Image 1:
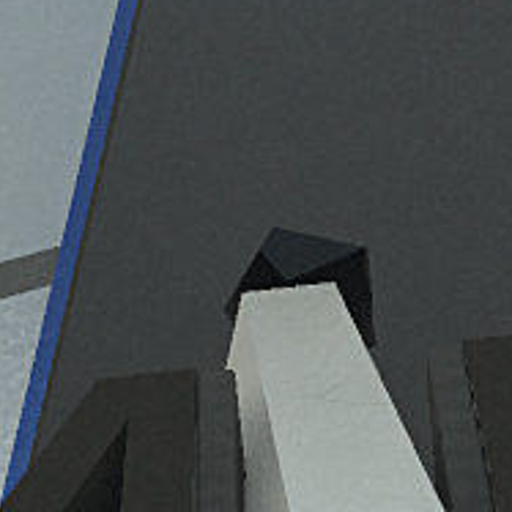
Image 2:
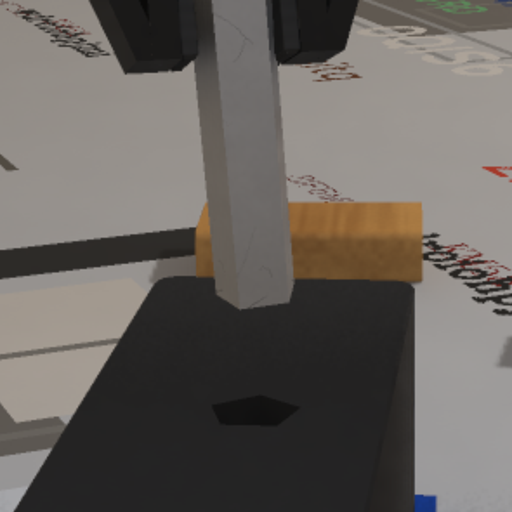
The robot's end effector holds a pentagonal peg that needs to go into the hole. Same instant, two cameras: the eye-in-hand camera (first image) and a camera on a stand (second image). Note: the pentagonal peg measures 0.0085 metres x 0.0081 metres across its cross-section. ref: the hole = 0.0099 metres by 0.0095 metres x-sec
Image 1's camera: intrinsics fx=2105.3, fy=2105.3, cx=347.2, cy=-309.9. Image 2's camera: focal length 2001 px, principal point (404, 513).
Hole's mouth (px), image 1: (305, 303)
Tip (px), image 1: (294, 352)
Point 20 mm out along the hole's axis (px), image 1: (308, 402)
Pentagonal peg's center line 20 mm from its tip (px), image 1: (320, 437)
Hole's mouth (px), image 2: (254, 411)
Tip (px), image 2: (257, 293)
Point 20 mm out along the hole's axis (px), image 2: (248, 232)
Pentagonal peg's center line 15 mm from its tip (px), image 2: (246, 157)
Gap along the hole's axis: 13.6 mm
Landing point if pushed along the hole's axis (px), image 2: (261, 413)
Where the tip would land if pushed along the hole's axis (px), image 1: (293, 290)
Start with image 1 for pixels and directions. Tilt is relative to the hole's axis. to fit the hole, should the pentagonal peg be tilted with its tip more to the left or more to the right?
right
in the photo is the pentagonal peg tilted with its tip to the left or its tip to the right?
left
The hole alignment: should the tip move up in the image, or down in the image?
Down
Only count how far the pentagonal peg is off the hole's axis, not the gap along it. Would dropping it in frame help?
Yes
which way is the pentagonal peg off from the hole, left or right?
left
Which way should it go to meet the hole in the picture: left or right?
Right
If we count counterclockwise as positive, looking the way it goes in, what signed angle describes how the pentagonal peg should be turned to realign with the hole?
-19°
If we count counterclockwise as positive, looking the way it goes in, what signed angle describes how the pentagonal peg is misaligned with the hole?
19°
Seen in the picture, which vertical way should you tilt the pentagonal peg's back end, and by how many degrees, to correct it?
Down, 5°
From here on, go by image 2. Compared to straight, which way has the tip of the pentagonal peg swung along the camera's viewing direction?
Away from the camera
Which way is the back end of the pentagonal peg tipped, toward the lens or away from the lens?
Toward the lens
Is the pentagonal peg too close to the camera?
Yes.
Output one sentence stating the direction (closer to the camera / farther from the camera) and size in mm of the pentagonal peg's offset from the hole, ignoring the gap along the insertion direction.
The pentagonal peg is 0.7 mm closer to the camera.
